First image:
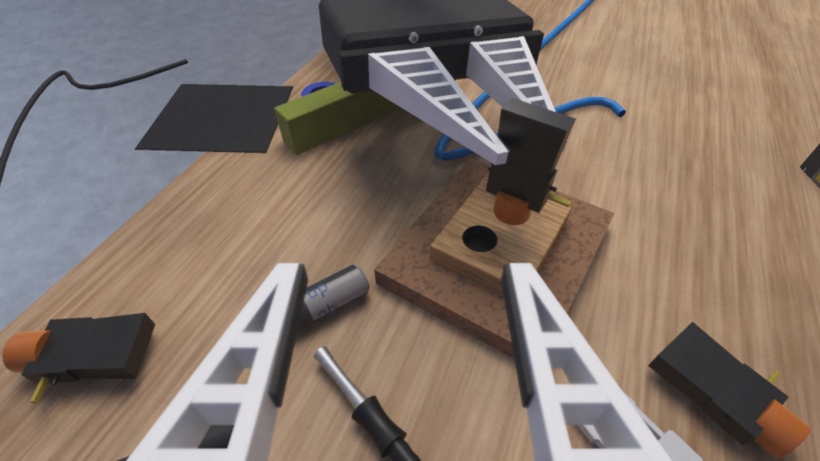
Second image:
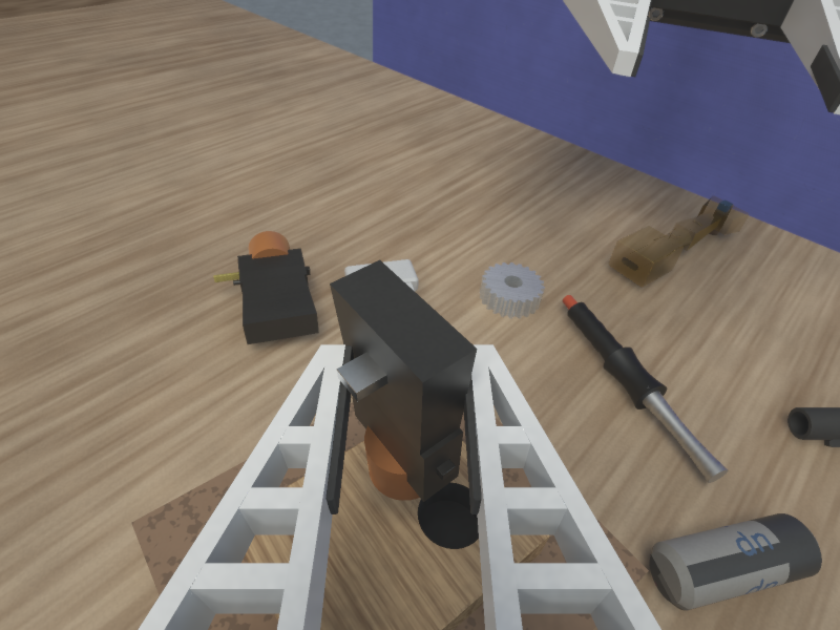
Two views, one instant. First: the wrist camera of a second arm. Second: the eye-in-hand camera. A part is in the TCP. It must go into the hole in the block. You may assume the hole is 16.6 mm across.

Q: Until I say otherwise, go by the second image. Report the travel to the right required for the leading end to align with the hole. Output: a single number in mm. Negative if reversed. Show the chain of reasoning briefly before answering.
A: Leading end at [405, 466], hole at [451, 514]
Gap along the axis ≈ 15.9 mm
Pushed straight in, it lands at [402, 500]
Its miss has a component of 50.9 px to the left
Scale that way ≈ 4.14 px/mm
Offset = 50.9 / 4.14 = 12.3 mm
Answer: 12.3
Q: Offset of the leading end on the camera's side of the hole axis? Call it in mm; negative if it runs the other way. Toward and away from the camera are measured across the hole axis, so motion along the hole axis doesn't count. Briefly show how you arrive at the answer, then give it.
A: The second image: leading end at [405, 466], hole at [451, 514]
The first image: leading end at [511, 213], hole at [479, 238]
Let g be the gap along the axis, d the offset away from the second image's camera, and s the offset to the right in the second image
s ≈ -12.3 mm
In the second image it looks 6.9 mm out along the axis: 0.44 g + 0.89 d + 0.09 s = 6.9
In the first image it looks 13.3 mm out along the axis: 0.66 g - 0.69 d - 0.3 s = 13.3
Solving: g = 15.8 mm, d = 1.2 mm
Answer: -1.2
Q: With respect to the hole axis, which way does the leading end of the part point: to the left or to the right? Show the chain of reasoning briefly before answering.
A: Leading end at [405, 466]
30 mm back along its center line: [402, 387]
If it were straight, that would be at [412, 381]
The difference has a component of 9.3 px to the left
At about 5.48 px/mm, that's 9.3 / 5.48 = 1.7 mm
Its top leans asin(1.7 / 30) = 3° that way, so its leading end points to the right
Answer: Right
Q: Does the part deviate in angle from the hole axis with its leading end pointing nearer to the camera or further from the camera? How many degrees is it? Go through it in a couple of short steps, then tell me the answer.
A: Leading end at [405, 466]
30 mm back along its center line: [402, 387]
If it were straight, that would be at [412, 381]
The difference has a component of 6.9 px nearer to the camera
At about 4.35 px/mm, that's 6.9 / 4.35 = 1.6 mm
Its top leans asin(1.6 / 30) = 3° that way, so its leading end points further from the camera
Answer: 3° further
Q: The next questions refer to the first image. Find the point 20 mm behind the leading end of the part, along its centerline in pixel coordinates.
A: [521, 177]
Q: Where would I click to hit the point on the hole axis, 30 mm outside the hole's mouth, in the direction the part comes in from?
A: [487, 191]
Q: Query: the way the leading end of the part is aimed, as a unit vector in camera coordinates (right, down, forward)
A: [-0.04, 0.70, 0.72]
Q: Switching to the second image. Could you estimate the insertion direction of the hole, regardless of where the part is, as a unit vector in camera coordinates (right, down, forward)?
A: [-0.06, 0.72, 0.69]
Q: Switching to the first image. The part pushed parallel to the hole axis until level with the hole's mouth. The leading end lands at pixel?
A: [505, 236]
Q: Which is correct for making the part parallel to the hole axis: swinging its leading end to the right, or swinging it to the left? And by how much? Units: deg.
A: 2° right
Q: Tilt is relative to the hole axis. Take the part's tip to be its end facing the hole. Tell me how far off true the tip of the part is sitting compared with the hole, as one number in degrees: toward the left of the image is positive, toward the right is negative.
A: 2°
